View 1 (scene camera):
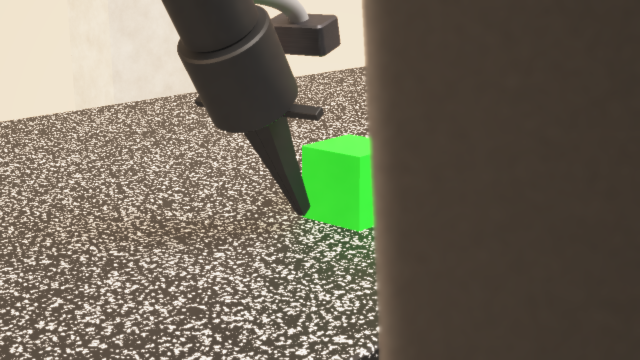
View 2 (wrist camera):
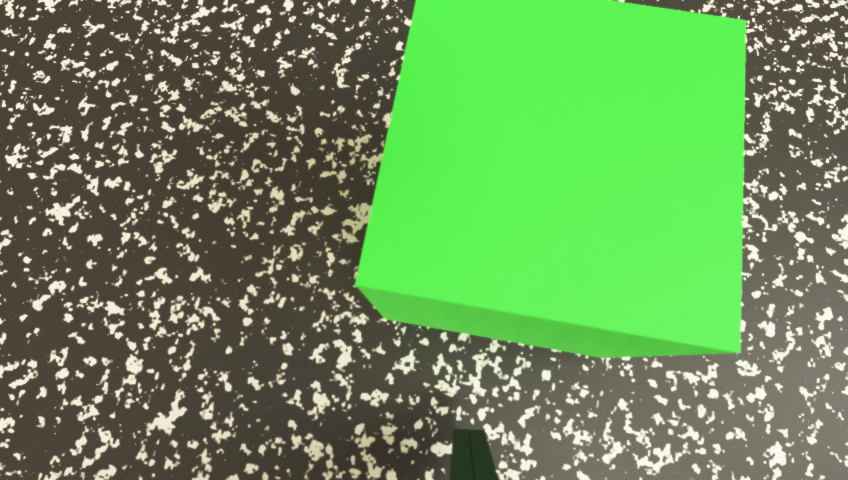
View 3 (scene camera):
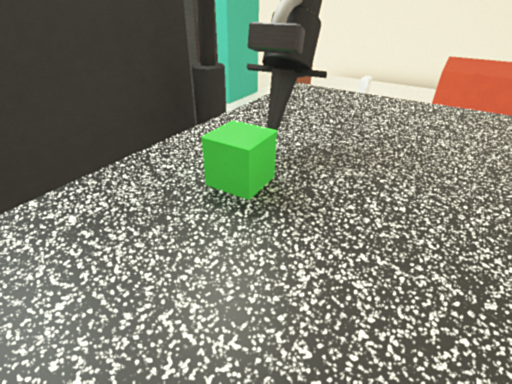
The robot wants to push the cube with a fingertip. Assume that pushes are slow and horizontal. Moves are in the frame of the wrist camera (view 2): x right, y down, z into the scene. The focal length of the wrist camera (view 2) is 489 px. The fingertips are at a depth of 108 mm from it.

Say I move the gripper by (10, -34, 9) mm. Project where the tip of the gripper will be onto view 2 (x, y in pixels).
(504, 285)

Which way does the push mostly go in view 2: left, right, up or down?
up

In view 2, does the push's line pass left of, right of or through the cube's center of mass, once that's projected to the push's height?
Through it

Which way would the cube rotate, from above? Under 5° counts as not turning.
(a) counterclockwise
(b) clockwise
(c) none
c
